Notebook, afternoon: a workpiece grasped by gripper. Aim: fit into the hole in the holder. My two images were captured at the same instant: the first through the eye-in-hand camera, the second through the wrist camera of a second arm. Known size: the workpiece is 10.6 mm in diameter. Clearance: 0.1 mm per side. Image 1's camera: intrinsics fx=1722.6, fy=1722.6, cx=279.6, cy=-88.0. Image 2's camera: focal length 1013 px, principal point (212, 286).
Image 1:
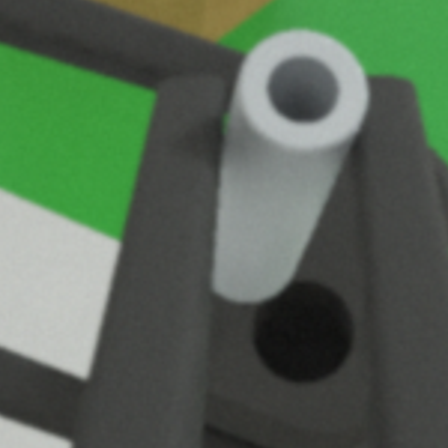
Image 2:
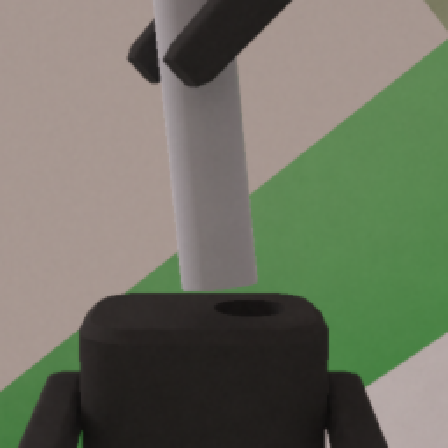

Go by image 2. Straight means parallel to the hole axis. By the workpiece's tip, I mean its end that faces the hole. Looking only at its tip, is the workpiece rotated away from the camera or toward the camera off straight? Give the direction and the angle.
Toward the camera, 5.0°
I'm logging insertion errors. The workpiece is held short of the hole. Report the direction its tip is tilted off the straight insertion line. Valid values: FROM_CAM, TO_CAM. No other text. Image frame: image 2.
TO_CAM
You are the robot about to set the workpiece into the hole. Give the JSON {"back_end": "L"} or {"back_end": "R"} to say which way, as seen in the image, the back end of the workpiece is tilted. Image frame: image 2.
{"back_end": "L"}
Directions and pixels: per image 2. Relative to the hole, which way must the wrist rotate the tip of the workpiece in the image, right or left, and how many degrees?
Left, 5.7 degrees
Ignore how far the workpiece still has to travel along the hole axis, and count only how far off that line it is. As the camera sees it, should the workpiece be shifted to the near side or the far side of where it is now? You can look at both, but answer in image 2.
the far side
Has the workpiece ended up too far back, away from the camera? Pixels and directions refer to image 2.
No
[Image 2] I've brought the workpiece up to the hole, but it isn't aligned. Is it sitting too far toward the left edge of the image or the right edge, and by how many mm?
The left edge, 4.4 mm
